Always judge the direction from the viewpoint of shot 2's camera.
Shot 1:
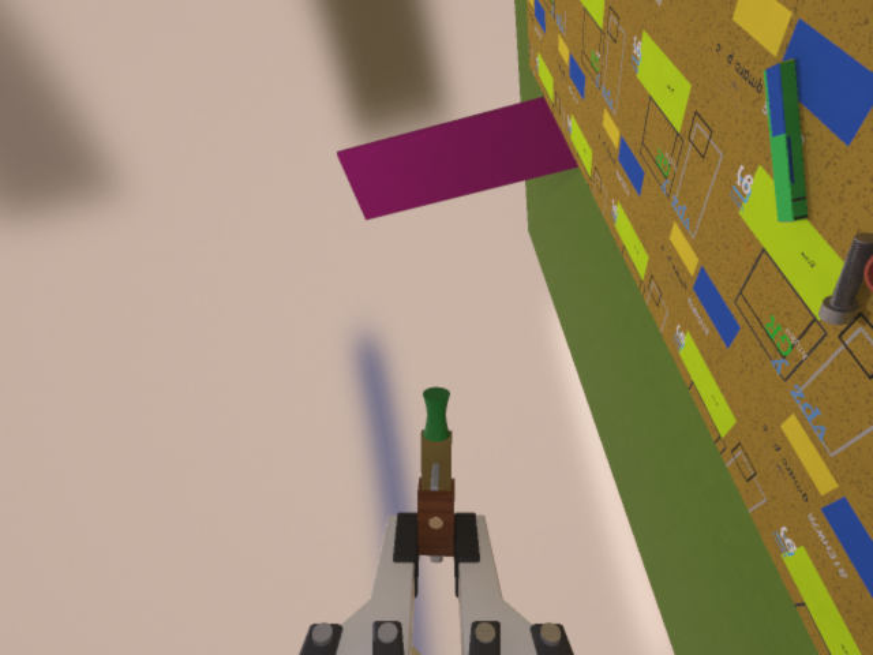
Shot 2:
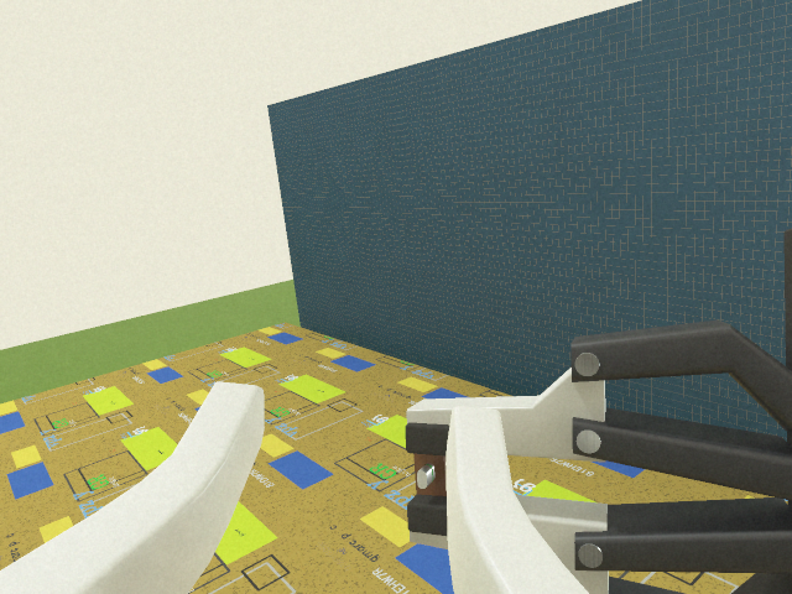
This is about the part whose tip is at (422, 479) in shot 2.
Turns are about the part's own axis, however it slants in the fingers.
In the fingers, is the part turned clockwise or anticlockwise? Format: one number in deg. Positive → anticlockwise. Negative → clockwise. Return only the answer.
3
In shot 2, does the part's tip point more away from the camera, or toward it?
Toward
